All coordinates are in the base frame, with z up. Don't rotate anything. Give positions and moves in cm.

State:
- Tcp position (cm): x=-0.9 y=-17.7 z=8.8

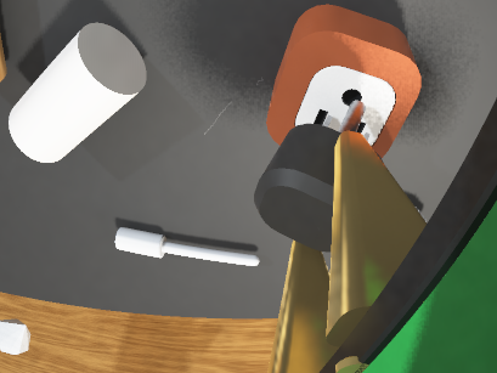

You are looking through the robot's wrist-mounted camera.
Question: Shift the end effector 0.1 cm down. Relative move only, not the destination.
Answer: x=0.0 y=0.0 z=-0.1
